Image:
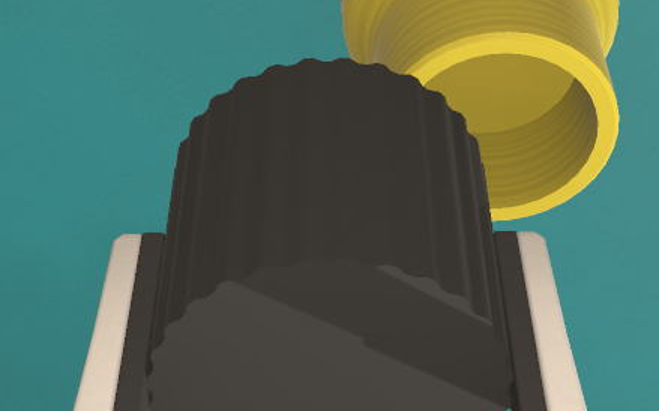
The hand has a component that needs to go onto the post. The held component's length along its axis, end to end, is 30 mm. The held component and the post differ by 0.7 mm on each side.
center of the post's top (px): (498, 134)
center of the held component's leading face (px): (329, 183)
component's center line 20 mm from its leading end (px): (329, 314)
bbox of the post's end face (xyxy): [383, 39, 614, 220]
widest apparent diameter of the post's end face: 232 px
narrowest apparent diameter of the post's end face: 179 px
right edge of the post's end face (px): (614, 125)
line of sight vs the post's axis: 39°
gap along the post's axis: 6.7 mm
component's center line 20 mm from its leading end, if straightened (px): (329, 314)
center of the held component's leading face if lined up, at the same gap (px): (504, 171)
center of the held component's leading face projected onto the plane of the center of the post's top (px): (329, 145)
